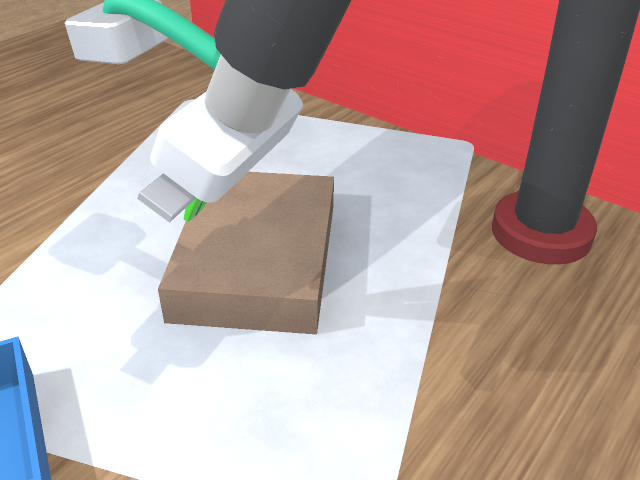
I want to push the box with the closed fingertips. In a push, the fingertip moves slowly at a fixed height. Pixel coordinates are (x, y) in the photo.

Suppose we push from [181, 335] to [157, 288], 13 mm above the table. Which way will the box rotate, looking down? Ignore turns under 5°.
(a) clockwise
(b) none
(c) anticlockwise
a
